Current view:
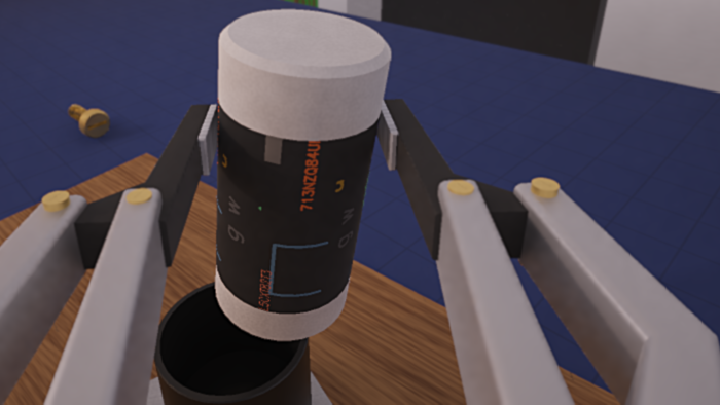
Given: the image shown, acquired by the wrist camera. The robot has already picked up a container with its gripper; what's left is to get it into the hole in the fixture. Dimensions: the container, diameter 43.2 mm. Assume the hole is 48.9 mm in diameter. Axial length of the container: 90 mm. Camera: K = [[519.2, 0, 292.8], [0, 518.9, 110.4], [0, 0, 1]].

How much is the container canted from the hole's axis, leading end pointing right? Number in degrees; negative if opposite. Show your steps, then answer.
Leading end at [281, 288]
50 mm back along its center line: [293, 164]
If it were straight, that would be at [271, 158]
The difference has a component of 19.8 px right
At about 3.44 px/mm, that's 19.8 / 3.44 = 5.8 mm
Its back end leans asin(5.8 / 50) = 7° that way, so its leading end points left
Answer: -7
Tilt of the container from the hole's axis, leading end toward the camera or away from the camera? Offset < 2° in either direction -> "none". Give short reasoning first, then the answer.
Leading end at [281, 288]
50 mm back along its center line: [293, 164]
If it were straight, that would be at [271, 158]
The difference has a component of 7.4 px toward the camera
At about 1.76 px/mm, that's 7.4 / 1.76 = 4.2 mm
Its back end leans asin(4.2 / 50) = 5° that way, so its leading end points away from the camera
Answer: away
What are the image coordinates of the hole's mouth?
[231, 331]
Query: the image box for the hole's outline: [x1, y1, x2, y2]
[160, 281, 301, 395]
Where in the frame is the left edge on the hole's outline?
[160, 341]
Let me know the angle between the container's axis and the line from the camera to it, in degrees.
43
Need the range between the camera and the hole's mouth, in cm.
19.7 cm
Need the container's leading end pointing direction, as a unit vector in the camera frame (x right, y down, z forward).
[-0.08, 0.88, 0.48]
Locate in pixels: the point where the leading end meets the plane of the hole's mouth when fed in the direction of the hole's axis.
[283, 327]
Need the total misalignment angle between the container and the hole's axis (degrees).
8
